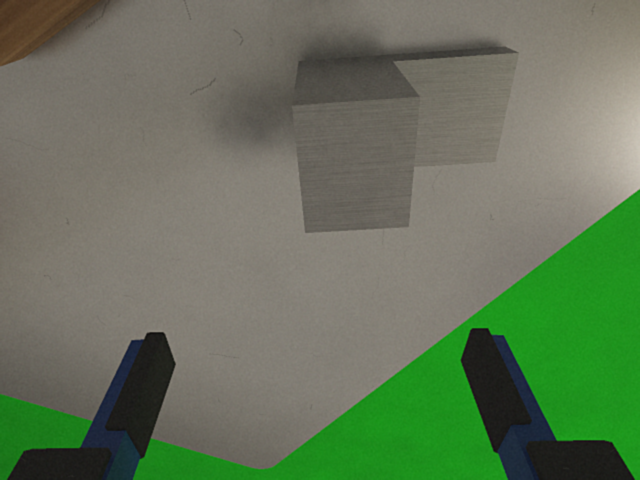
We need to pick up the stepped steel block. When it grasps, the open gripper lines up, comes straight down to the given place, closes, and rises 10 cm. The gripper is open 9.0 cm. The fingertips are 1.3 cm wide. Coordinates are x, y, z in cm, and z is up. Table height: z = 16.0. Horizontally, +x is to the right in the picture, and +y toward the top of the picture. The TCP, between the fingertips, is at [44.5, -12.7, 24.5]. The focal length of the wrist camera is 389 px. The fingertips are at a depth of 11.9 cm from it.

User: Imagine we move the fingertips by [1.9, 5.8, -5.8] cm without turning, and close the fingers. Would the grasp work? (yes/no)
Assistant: yes

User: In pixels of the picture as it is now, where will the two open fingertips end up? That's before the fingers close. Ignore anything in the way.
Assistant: [240, 97] and [505, 95]

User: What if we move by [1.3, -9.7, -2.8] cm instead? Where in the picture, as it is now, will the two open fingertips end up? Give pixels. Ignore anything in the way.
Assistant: [255, 426] and [431, 424]
